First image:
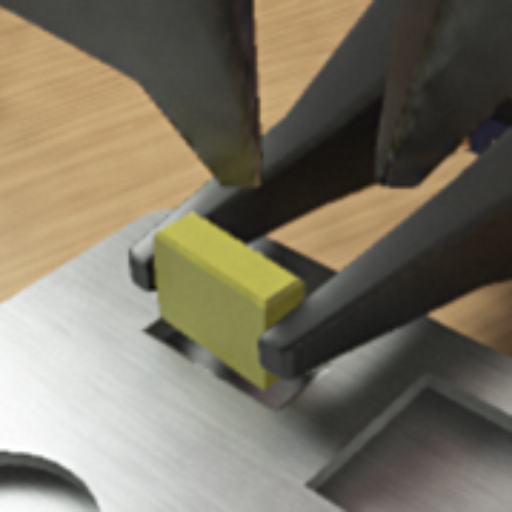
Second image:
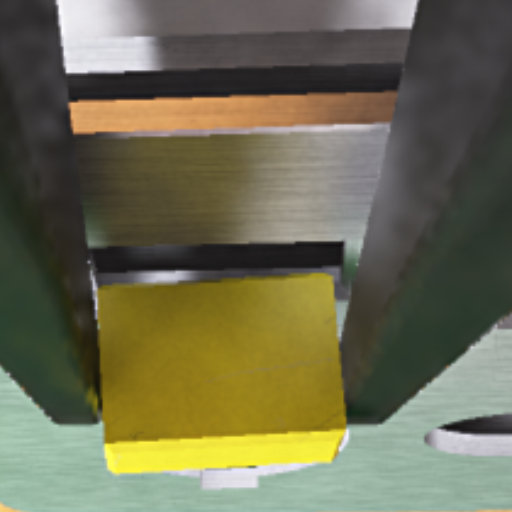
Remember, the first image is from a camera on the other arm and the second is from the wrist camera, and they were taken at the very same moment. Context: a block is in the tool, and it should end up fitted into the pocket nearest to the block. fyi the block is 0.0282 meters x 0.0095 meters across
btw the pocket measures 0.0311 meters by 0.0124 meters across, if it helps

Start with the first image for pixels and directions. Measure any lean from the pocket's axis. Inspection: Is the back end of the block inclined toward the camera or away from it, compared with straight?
The back end is inclined 2° toward the camera.
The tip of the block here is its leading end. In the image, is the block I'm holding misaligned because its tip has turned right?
No
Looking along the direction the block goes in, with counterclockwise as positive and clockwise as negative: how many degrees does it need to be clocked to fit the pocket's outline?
3°
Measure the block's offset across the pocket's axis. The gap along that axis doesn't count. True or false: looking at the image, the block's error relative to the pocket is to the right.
False
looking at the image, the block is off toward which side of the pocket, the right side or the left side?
the left side
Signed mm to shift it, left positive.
-1.1 mm
